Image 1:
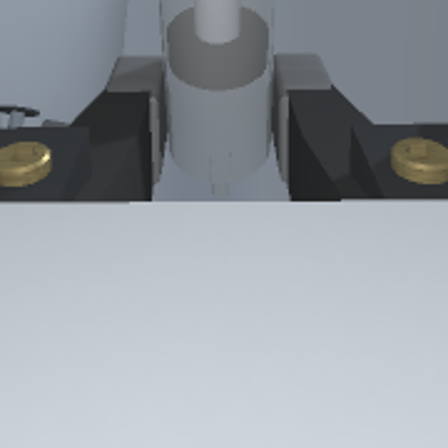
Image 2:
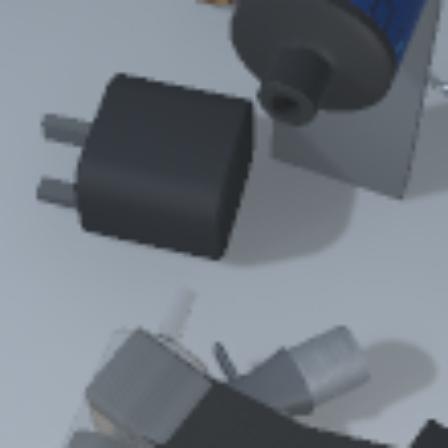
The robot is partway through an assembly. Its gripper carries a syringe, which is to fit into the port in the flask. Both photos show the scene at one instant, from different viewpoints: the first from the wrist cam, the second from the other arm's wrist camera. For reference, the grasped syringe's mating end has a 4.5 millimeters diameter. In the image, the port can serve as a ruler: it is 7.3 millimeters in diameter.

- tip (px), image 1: [220, 191]
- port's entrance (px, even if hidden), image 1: [174, 342]
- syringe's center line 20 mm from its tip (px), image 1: [219, 118]
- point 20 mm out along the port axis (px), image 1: [180, 291]
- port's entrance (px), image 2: [285, 106]
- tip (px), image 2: [188, 291]
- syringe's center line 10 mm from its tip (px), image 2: [168, 336]
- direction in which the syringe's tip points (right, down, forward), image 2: [0.36, -0.80, 0.47]
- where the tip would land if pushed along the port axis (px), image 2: [284, 90]
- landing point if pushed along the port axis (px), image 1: [197, 342]

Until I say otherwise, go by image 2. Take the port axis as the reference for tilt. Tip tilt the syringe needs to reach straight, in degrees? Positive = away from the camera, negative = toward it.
+6.6°

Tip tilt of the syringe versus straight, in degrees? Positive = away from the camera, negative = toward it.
-6.6°

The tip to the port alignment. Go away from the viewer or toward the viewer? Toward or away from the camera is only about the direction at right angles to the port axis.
away

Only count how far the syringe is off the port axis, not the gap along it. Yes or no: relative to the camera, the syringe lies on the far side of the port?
No

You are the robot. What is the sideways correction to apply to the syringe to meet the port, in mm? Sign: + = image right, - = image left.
+1.7 mm

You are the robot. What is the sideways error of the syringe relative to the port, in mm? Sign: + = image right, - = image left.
-1.7 mm
